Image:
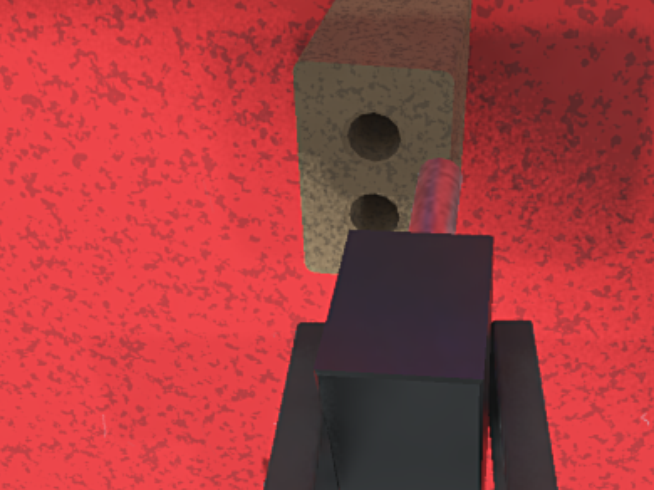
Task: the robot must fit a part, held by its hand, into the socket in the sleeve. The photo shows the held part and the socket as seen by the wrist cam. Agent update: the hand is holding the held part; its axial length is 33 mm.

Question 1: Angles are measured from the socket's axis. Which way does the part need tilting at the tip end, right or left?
Right
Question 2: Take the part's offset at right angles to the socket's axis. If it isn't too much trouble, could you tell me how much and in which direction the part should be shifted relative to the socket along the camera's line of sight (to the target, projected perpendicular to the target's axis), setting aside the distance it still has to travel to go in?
7.9 mm away from the camera
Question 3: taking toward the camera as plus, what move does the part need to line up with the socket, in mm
-7.9 mm
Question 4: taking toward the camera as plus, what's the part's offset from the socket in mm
+7.9 mm
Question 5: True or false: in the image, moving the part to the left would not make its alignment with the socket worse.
True
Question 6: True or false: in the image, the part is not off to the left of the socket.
True
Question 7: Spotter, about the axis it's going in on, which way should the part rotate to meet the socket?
Clockwise
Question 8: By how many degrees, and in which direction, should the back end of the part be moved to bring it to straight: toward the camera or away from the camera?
9°, toward the camera
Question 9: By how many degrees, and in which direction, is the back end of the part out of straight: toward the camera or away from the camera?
9°, away from the camera
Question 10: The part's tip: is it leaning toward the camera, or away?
toward
